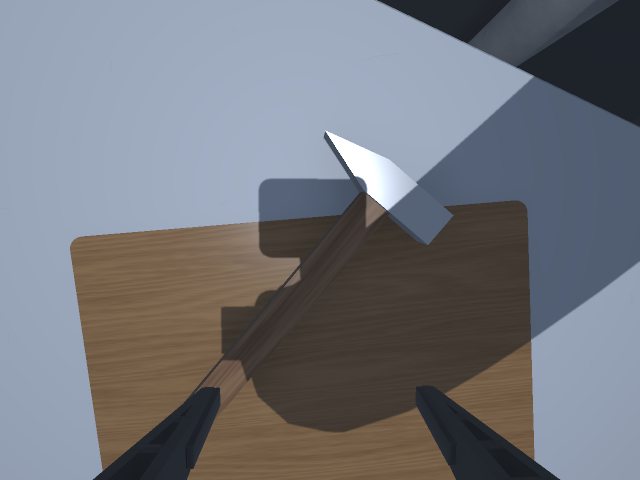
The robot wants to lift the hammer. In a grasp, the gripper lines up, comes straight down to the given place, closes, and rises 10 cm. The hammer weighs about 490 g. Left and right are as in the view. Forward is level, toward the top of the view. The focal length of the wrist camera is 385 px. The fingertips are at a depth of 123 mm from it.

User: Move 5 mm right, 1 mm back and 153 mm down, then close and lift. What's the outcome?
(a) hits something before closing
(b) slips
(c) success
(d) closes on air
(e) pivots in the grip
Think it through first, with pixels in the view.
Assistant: Open fingertips: (275, 289) and (362, 289)
Their height above the table: 11 mm
Way in: clear.
The fingers overlap it by 8 mm from their tips.
Width at the pads: 31 mm
Once gripped, the pads press on it about 30° from head-on.
Weight: about 490 g
Center of mass: (374, 210), 77 mm horizontally from the middle of where it's gripped
That's more twist than the pads can resist.
Answer: e

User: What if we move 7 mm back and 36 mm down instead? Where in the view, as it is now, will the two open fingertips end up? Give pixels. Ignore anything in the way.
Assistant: (240, 368) and (390, 367)

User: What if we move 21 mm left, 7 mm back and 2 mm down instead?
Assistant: (156, 415) and (349, 413)

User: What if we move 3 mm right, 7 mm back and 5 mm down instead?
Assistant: (233, 408) and (419, 407)

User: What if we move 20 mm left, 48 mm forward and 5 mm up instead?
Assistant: (140, 246) and (355, 247)
